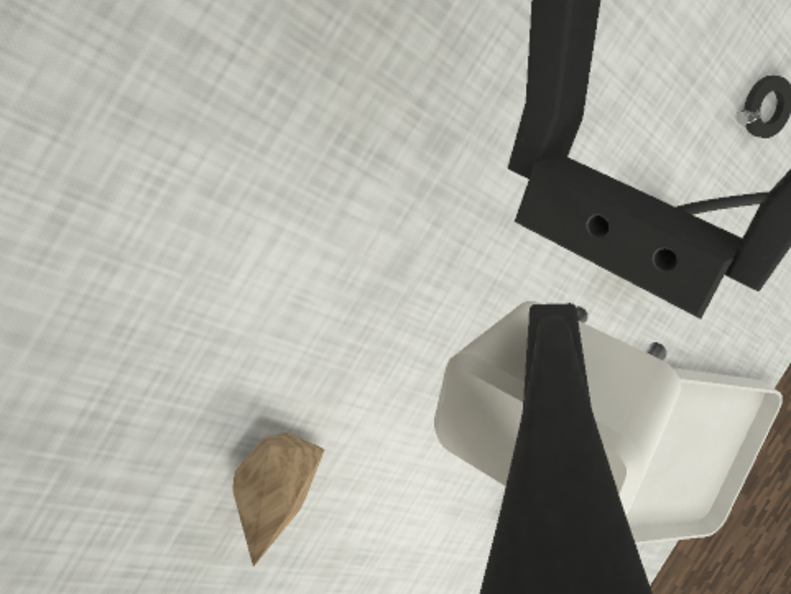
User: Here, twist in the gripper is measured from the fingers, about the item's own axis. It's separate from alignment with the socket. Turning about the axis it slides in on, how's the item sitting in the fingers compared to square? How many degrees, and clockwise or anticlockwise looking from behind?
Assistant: 19 degrees clockwise
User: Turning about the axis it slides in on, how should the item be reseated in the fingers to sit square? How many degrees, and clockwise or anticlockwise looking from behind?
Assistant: 19 degrees anticlockwise
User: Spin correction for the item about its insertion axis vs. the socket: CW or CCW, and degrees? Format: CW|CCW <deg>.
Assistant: CW 5
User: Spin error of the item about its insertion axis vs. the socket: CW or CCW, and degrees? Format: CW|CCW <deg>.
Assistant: CCW 5
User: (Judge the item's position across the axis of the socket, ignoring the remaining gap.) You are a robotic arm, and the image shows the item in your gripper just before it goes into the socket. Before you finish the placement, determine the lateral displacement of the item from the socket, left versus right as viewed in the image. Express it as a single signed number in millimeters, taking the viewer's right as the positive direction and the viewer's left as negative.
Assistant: +3.8 mm
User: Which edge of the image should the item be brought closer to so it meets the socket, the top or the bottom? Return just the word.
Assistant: top
